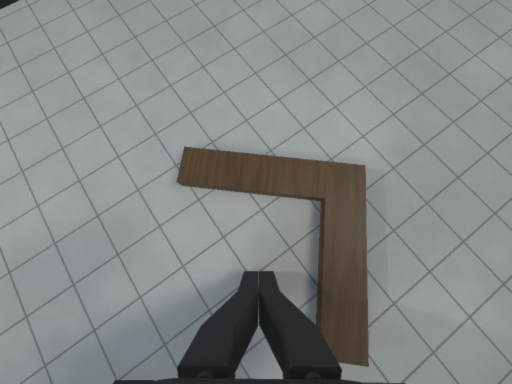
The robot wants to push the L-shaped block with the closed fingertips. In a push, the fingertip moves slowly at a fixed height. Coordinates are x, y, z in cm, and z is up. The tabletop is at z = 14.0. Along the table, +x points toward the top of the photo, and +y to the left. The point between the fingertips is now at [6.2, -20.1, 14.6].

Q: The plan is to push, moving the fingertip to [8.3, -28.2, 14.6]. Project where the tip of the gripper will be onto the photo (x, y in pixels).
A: [377, 254]

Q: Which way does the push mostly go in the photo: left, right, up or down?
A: right

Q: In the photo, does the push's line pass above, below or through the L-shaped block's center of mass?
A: Below it

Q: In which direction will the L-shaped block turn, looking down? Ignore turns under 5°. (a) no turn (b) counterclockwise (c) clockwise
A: b
